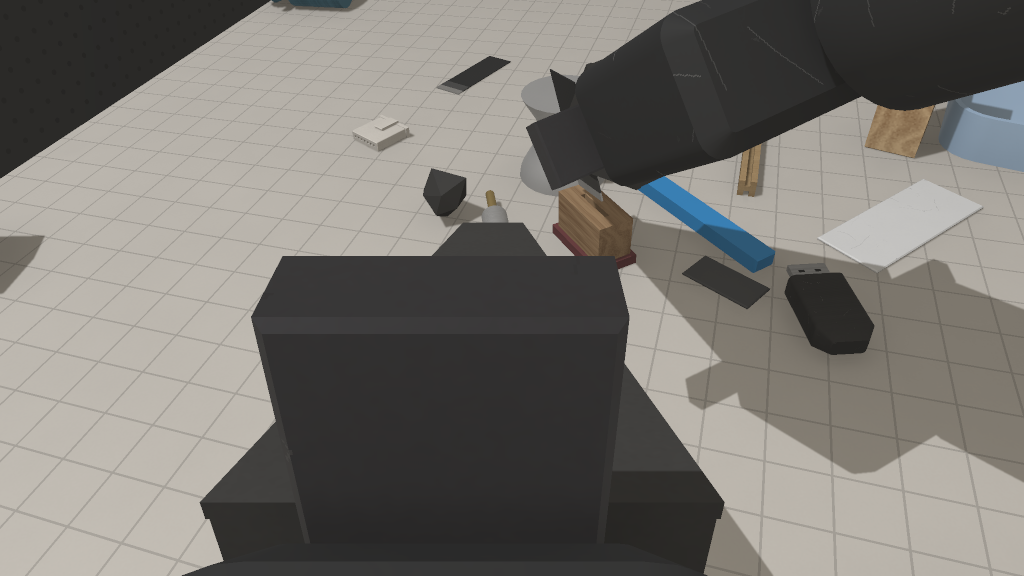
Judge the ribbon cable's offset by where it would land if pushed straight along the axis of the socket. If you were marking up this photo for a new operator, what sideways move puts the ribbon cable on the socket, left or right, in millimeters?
Right, 1.8 mm
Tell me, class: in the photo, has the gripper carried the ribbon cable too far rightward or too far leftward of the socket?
It has carried it too far leftward.
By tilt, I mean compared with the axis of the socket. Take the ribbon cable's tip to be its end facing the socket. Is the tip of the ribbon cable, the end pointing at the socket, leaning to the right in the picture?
Yes
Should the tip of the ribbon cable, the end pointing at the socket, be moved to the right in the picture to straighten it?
No
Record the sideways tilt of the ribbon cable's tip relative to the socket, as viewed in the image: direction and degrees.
Right, 13°
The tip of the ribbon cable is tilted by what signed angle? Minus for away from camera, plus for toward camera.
-3°
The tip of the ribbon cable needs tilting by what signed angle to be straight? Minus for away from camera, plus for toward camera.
+3°
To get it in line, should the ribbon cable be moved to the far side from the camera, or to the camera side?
To the camera side, 2.6 mm.
